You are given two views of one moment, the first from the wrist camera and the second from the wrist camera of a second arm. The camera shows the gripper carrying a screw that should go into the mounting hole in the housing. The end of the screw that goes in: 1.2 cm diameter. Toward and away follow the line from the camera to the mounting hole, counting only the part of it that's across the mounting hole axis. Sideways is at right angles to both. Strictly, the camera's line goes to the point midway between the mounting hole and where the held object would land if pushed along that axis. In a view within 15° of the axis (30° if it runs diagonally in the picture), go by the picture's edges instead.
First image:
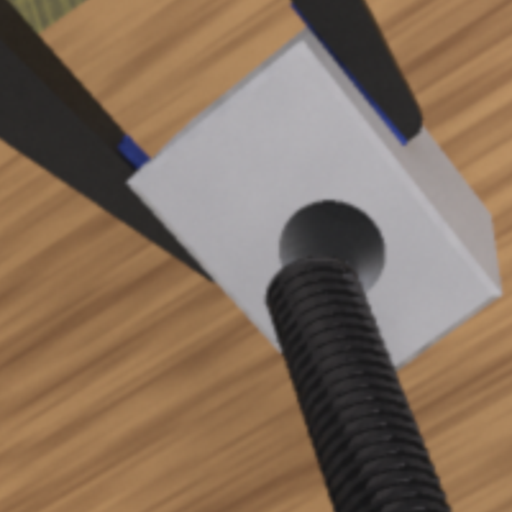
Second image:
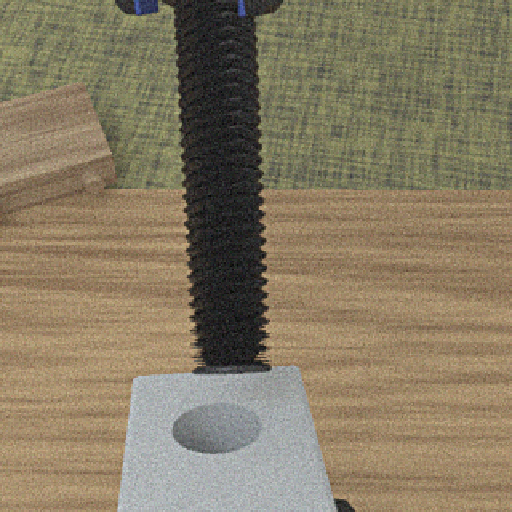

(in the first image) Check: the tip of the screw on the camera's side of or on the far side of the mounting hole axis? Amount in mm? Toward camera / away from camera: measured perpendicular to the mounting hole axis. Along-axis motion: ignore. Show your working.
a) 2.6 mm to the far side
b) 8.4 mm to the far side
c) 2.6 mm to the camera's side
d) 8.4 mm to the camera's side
The first image: tip at [312, 289], mounting hole at [332, 252]
The second image: tip at [232, 373], mounting hole at [217, 427]
Let g be the gap along the axis, d the offset away from the first image's camera, and s the offset to the right in the first image
s ≈ -1.0 mm
In the first image it looks 5.0 mm out along the axis: 0.29 g + 0.96 d + 0.01 s = 5.0
In the second image it looks 7.6 mm out along the axis: 0.83 g + 0.31 d + 0.47 s = 7.6
Solving: g = 8.8 mm, d = 2.6 mm
=> a
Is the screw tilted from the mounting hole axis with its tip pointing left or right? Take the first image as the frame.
left
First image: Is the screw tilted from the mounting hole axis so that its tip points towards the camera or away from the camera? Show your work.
Tip at [312, 289]
30 mm back along its center line: [380, 478]
If it were straight, that would be at [282, 384]
The difference has a component of 81.3 px away from the camera
At about 8.79 px/mm, that's 81.3 / 8.79 = 9.2 mm
Its rear end leans asin(9.2 / 30) = 18° that way, so its tip points towards the camera
=> towards
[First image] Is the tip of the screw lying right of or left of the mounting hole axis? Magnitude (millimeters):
left, 1.0 mm
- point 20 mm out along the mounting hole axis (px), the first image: [317, 302]
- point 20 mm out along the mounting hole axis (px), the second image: [208, 304]
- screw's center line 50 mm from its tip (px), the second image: [215, 24]
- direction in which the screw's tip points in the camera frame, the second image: [0.05, 1.00, 0.01]
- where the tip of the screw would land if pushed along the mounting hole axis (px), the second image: [235, 423]
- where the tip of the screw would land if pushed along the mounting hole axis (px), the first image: [318, 268]
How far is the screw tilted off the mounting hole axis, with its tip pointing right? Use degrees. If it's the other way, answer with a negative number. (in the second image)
-1
